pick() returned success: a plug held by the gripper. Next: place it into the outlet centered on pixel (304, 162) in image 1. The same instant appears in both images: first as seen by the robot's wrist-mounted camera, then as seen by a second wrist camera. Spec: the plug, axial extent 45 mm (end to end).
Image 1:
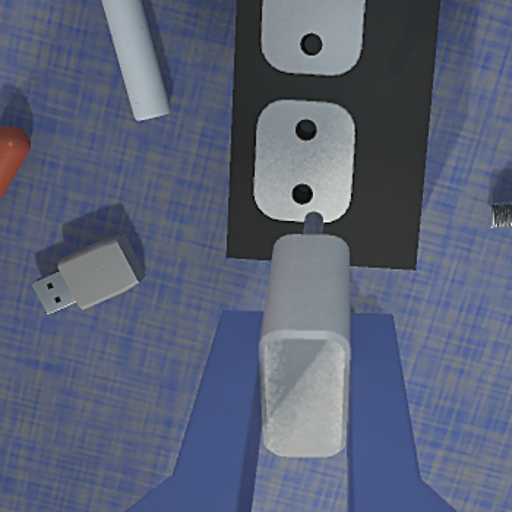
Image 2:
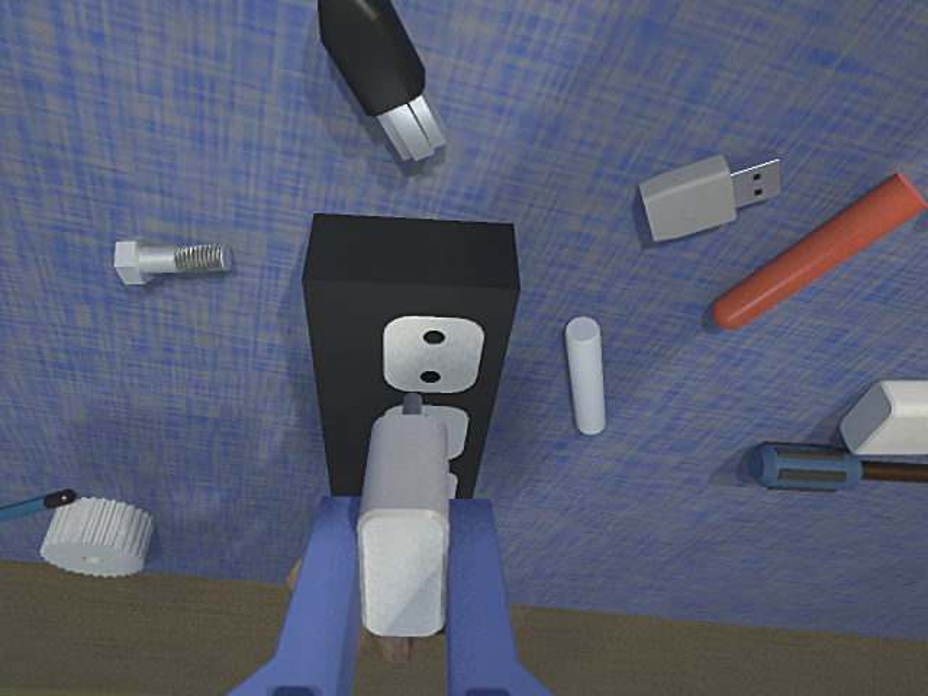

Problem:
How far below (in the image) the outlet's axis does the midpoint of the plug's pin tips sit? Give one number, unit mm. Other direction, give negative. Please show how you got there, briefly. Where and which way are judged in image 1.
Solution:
Leading end at (313, 249), outlet at (304, 162)
Gap along the axis ≈ 34.5 mm
Pushed straight in, it lands at (319, 213)
Its miss has a component of 51.1 px toward the bottom of the picture
Scale that way ≈ 3.33 px/mm
Offset = 51.1 / 3.33 = 15.3 mm
Answer: +15.3
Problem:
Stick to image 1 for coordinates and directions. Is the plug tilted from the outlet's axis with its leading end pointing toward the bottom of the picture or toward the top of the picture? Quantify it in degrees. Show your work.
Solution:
Leading end at (313, 249)
30 mm back along its center line: (308, 341)
If it were straight, that would be at (306, 295)
The difference has a component of 48.9 px toward the bottom of the picture
At about 4.66 px/mm, that's 48.9 / 4.66 = 10.5 mm
Its back end leans asin(10.5 / 30) = 20° that way, so its leading end points toward the top of the picture
Answer: Up, 20 degrees
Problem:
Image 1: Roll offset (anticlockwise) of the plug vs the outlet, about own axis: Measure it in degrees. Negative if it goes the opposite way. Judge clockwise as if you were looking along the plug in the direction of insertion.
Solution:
+2
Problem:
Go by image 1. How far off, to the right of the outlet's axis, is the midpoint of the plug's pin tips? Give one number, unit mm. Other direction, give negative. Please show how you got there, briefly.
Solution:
Leading end at (313, 249), outlet at (304, 162)
Gap along the axis ≈ 34.5 mm
Pushed straight in, it lands at (319, 213)
Its miss has a component of 14.6 px to the right
Scale that way ≈ 3.41 px/mm
Offset = 14.6 / 3.41 = 4.3 mm
Answer: +4.3
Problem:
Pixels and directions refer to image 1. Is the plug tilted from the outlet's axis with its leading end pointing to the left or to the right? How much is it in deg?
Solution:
0 degrees
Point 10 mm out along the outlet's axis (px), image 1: (302, 168)
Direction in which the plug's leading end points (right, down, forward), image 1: [0.00, -0.51, 0.86]
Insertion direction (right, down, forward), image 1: [0.00, -0.17, 0.99]
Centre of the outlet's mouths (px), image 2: (432, 358)
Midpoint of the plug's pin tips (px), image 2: (412, 430)
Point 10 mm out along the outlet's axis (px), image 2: (431, 385)
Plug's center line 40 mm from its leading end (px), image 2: (404, 558)
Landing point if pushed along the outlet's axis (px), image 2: (416, 324)
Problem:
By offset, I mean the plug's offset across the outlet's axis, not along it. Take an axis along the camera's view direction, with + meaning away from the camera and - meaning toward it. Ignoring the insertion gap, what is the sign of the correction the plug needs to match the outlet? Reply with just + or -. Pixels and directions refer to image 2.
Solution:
+
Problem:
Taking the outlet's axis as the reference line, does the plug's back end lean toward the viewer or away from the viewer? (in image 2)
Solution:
Toward
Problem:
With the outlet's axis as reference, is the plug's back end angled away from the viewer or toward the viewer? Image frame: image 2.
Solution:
Toward
